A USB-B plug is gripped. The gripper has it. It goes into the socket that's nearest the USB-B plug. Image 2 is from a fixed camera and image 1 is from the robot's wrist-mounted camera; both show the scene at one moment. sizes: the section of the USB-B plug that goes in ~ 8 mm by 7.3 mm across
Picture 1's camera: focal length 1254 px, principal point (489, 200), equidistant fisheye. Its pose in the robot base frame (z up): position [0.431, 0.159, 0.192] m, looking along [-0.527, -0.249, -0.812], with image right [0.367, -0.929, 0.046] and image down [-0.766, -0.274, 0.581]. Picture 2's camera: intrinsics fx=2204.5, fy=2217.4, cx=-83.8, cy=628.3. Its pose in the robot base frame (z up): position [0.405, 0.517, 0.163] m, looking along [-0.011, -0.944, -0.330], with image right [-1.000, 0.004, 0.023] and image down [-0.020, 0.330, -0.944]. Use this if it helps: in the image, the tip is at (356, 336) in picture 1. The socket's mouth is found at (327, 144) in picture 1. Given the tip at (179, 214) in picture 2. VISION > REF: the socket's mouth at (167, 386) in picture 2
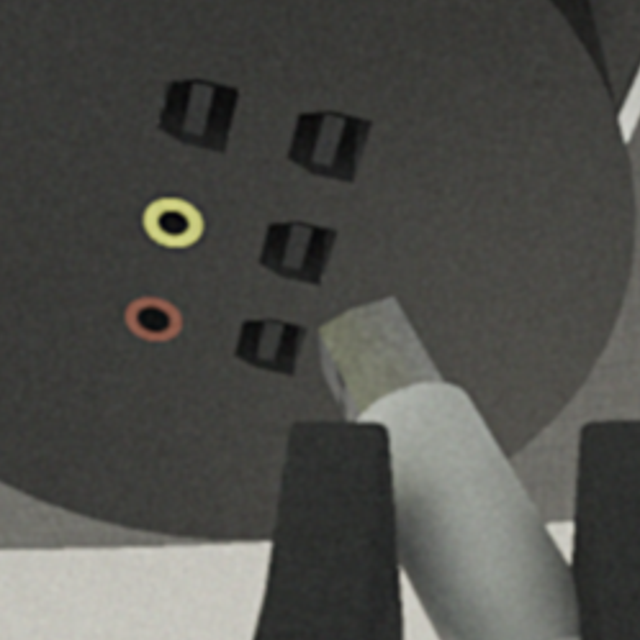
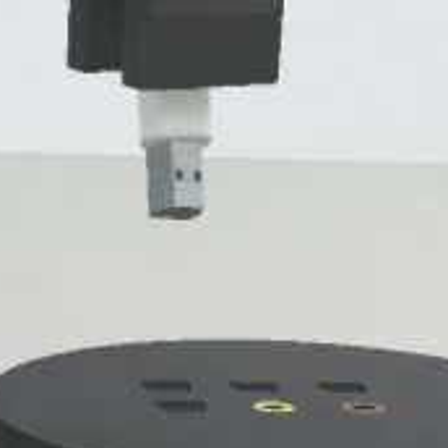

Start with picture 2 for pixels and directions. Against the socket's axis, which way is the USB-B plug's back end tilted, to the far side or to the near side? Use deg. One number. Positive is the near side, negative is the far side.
-23
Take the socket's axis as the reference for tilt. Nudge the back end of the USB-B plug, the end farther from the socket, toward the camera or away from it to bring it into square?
Toward the camera
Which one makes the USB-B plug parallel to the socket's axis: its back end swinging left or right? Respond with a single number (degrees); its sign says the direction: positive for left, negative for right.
-6
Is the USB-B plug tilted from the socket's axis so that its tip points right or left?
Right
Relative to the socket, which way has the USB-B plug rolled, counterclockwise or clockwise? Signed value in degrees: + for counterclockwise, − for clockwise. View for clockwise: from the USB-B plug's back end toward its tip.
18
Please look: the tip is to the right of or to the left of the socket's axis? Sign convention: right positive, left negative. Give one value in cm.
0.02
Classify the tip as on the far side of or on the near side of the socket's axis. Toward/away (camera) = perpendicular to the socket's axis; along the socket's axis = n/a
Far side
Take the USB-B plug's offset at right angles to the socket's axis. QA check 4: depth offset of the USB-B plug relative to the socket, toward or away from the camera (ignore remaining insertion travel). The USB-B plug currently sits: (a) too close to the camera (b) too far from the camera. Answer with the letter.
b
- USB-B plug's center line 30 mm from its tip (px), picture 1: (498, 595)
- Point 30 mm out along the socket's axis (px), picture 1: (308, 326)
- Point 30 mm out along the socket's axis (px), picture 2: (178, 211)
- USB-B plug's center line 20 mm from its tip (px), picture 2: (174, 98)
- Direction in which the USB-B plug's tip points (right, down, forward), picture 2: [0.03, 1.00, -0.07]
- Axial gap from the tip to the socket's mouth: 2.87 cm
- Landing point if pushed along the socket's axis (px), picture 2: (169, 380)
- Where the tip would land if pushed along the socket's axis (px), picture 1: (366, 162)
